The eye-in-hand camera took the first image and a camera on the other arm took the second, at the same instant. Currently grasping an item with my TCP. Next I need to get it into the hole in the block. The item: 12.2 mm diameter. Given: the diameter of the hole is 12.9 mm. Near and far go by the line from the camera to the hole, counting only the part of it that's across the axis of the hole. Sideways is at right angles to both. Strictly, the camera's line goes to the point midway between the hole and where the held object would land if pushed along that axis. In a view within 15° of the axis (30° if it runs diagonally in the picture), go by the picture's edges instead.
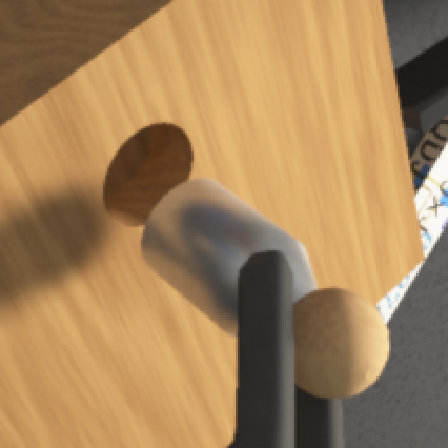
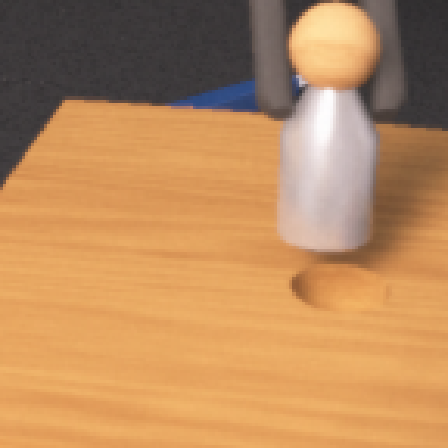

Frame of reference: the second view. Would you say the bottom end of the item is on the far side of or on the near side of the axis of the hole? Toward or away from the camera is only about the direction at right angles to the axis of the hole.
far side

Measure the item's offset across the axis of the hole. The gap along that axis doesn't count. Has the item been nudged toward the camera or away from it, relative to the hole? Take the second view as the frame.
Away from it
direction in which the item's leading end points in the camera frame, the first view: [-0.65, -0.47, 0.60]
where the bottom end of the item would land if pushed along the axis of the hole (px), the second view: (320, 280)

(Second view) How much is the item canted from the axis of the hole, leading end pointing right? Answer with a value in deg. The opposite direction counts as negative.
1
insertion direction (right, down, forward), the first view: [-0.68, -0.42, 0.60]
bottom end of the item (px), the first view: (183, 224)
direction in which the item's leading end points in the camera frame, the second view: [-0.04, 0.90, 0.44]
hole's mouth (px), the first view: (149, 175)

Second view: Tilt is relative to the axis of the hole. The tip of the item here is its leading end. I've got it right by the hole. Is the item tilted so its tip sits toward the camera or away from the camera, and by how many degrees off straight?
Tip toward the camera, 3°

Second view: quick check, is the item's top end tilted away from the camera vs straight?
yes
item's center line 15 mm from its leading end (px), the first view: (270, 293)
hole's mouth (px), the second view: (340, 287)
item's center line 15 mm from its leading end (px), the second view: (330, 122)
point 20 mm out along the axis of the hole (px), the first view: (270, 253)
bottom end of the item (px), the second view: (323, 234)
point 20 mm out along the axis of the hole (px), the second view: (353, 143)
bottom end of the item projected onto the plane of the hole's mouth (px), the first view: (146, 200)

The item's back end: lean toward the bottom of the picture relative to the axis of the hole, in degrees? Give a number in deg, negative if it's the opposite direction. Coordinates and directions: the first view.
3
